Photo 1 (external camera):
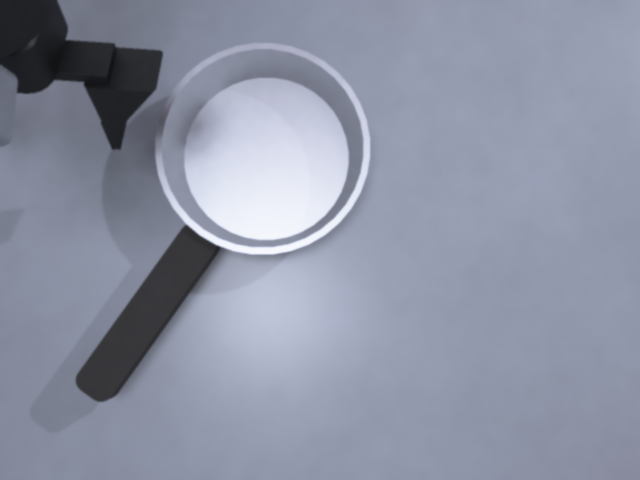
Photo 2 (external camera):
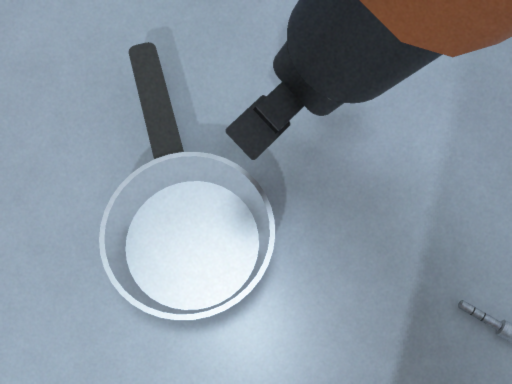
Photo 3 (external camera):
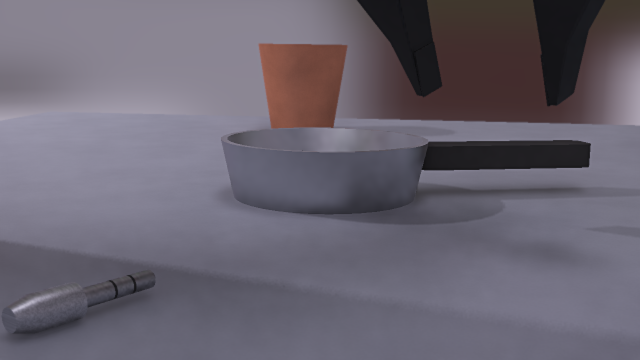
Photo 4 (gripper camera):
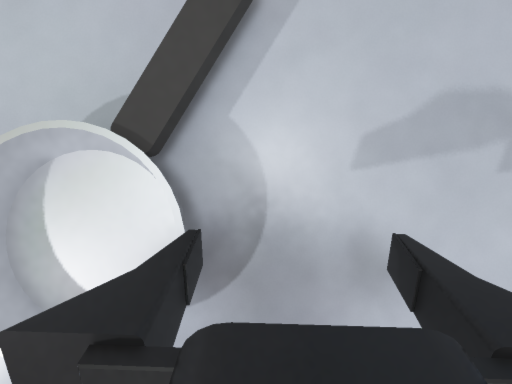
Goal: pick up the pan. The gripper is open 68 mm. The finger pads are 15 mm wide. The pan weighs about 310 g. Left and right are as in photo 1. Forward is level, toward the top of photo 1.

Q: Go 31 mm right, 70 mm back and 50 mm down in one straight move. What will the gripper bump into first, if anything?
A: The pan
